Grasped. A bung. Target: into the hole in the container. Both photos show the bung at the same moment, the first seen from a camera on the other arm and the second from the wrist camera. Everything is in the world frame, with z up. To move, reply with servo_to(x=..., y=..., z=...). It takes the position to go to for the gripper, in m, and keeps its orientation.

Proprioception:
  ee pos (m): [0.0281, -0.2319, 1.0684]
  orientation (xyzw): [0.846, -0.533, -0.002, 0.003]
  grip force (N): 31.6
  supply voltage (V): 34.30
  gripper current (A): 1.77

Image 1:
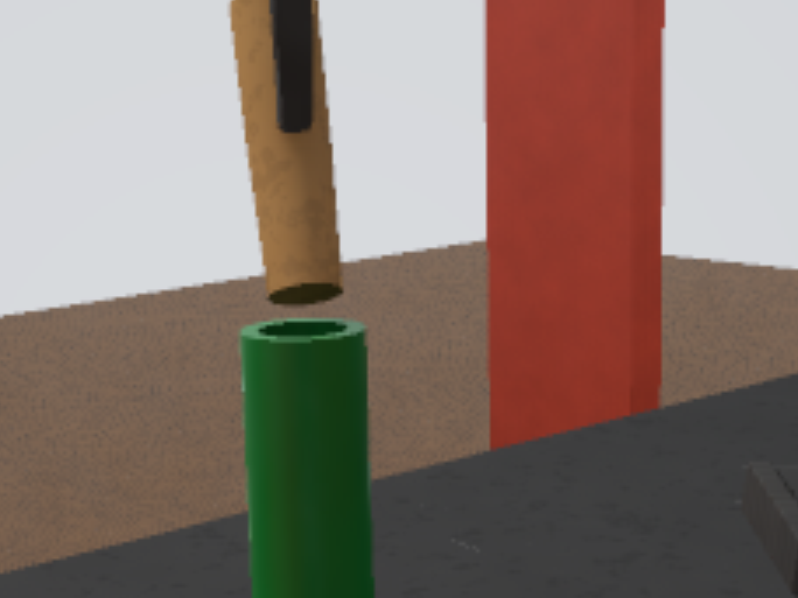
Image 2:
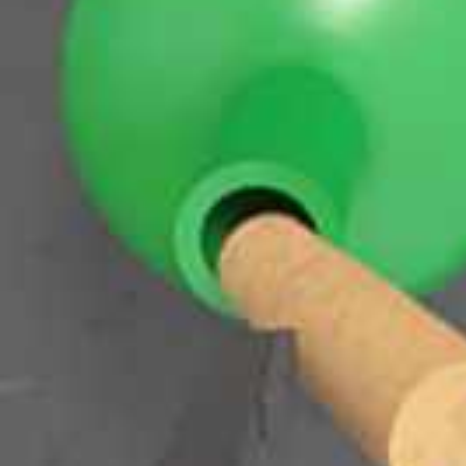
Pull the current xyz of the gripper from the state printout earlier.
[0.0281, -0.2319, 1.0684]
